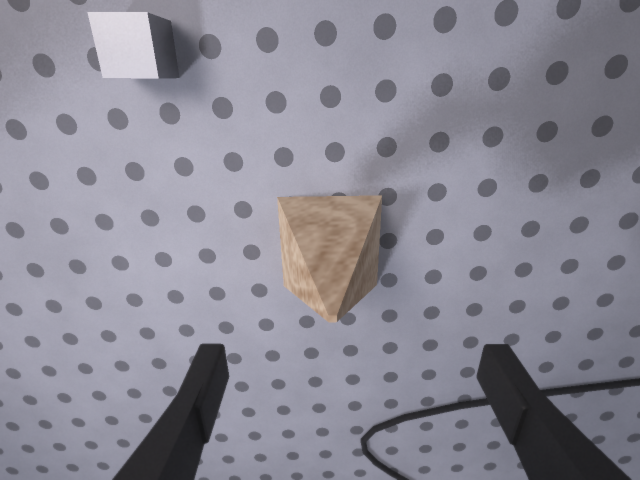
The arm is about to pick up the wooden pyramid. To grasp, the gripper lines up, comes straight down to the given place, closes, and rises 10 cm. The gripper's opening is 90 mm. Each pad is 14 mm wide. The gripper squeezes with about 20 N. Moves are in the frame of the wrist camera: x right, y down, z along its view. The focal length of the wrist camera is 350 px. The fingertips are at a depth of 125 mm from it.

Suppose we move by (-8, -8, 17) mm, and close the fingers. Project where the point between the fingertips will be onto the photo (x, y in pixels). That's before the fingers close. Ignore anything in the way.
(329, 327)

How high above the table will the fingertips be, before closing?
74 mm

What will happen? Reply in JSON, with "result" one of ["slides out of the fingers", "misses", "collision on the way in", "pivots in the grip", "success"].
{"result": "misses"}

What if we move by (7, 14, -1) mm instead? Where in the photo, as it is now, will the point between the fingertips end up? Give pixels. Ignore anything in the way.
(372, 402)

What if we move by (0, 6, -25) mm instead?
(360, 413)

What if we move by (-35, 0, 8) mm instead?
(259, 353)

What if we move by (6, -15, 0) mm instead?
(368, 319)
